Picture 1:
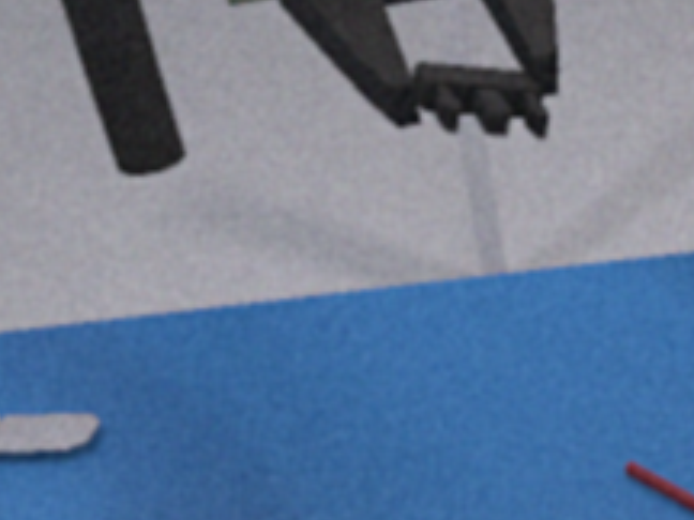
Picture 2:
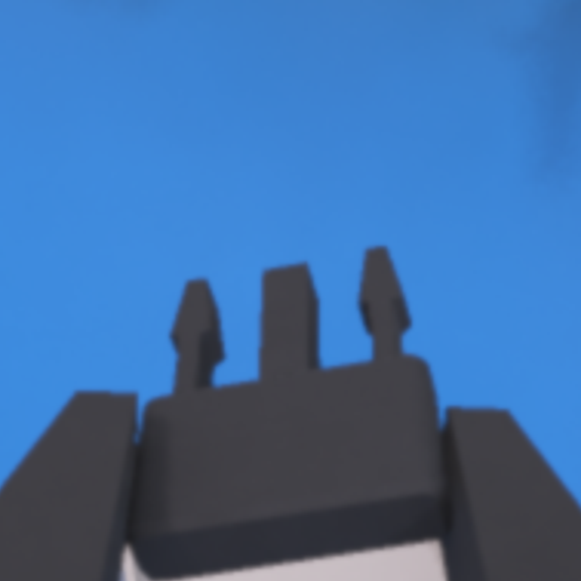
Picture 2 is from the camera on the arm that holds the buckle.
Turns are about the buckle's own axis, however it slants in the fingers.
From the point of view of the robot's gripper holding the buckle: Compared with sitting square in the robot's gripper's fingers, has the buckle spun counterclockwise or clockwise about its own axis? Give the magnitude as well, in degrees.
Counterclockwise, 17.4°
